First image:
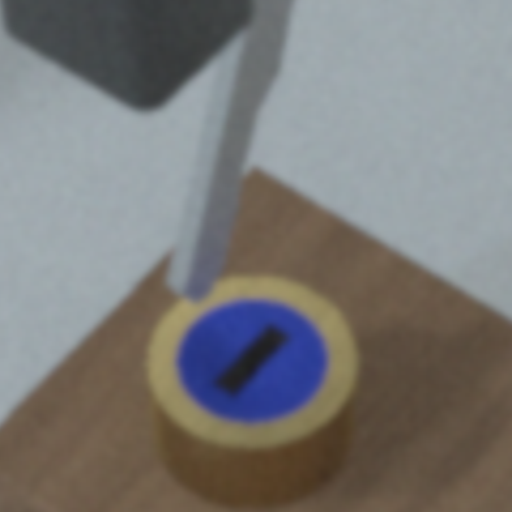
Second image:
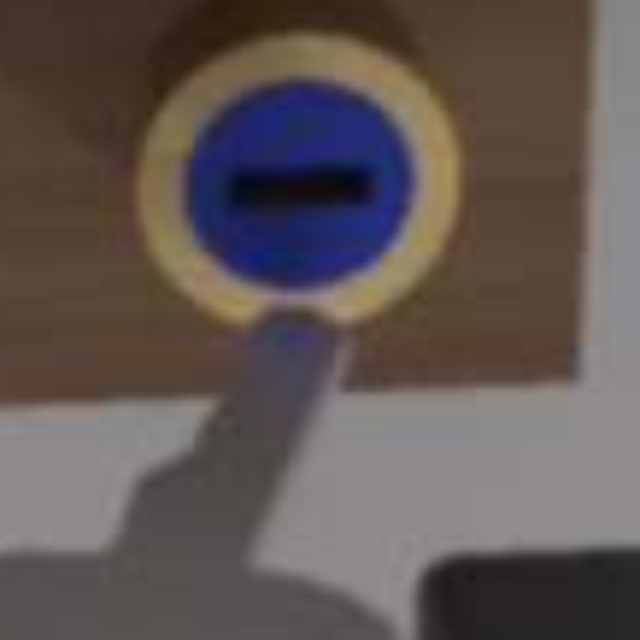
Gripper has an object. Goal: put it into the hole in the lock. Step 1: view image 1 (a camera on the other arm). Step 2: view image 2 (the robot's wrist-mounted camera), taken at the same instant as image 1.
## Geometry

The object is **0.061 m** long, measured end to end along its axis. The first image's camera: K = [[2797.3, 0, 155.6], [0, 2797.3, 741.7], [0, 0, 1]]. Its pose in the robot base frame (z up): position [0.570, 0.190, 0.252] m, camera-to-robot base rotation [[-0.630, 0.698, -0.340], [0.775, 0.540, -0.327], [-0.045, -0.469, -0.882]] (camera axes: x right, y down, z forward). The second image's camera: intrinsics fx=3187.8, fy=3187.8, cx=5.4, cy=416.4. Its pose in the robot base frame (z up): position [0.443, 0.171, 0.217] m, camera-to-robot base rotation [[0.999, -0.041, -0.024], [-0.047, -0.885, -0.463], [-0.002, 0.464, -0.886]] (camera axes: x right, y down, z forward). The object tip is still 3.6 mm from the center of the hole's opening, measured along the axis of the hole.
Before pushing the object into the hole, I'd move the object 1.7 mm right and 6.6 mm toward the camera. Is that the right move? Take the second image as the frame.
Not yet. Tilt the object's back end 14.6 degrees right and 5.6 degrees away from the camera, pivoting on its tip. Then make that move, and guide it straight in.
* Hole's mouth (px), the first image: (251, 360)
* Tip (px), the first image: (195, 294)
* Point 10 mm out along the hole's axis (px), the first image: (250, 292)
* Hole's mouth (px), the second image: (298, 186)
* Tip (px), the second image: (293, 319)
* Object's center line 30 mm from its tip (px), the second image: (179, 550)
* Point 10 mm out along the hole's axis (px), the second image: (312, 258)
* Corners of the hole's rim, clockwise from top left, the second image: (225, 168), (371, 162), (371, 204), (225, 210)
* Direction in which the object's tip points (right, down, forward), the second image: [0.27, -0.41, 0.87]
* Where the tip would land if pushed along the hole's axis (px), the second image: (288, 292)
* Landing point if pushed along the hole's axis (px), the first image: (196, 318)
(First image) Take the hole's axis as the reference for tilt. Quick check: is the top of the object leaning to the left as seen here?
No.
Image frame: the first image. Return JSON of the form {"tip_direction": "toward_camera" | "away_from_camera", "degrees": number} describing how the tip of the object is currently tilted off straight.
{"tip_direction": "toward_camera", "degrees": 9.9}
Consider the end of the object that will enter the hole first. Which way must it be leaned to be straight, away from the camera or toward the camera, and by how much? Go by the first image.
Away from the camera, 9.9°
